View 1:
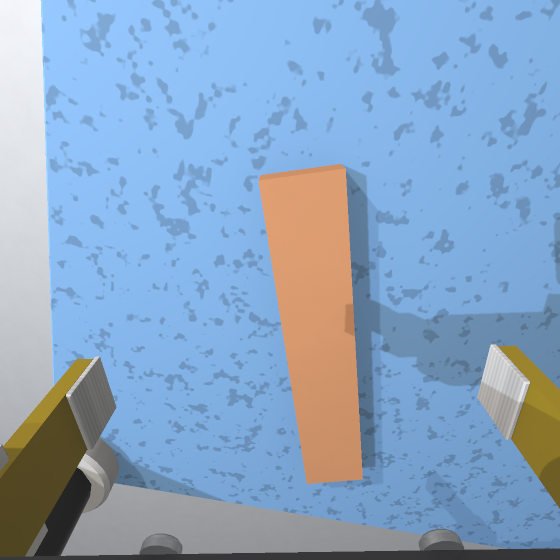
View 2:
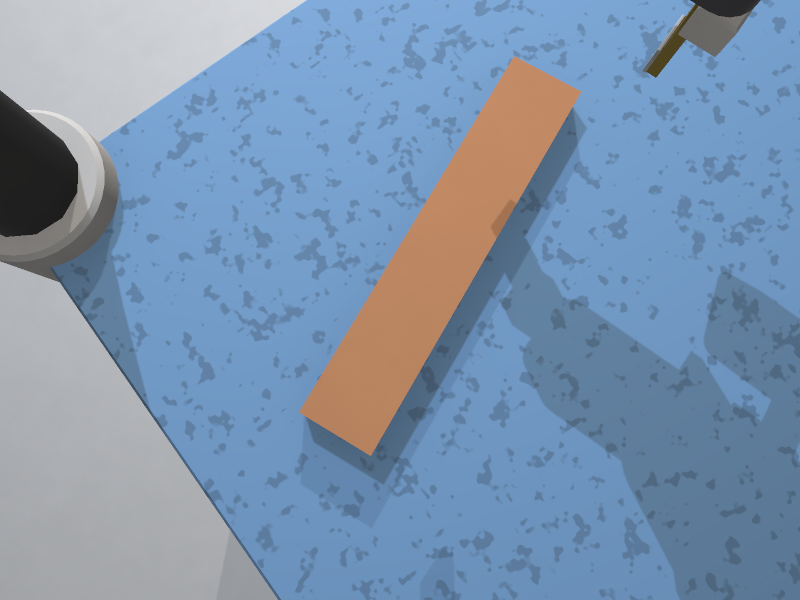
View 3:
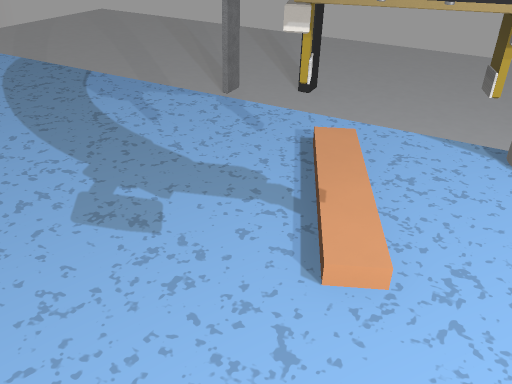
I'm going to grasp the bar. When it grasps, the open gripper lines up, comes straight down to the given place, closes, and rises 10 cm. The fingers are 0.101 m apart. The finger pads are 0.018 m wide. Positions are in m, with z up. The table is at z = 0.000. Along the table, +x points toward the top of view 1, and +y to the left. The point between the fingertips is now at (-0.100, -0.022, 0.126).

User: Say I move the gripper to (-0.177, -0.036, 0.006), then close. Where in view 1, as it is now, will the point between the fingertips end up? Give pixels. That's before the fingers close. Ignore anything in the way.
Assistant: (308, 346)

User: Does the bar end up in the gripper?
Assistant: Yes

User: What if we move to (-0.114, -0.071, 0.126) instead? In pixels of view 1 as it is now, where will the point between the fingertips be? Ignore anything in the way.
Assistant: (465, 416)

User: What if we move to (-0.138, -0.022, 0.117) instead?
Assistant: (290, 449)

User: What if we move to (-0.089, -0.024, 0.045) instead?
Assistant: (293, 240)

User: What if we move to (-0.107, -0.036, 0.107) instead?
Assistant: (334, 355)

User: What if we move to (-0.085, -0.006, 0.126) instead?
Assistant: (229, 330)

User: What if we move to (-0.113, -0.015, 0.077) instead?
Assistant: (274, 322)

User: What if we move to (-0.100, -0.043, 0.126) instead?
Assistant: (371, 377)

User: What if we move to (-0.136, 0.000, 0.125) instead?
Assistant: (223, 466)
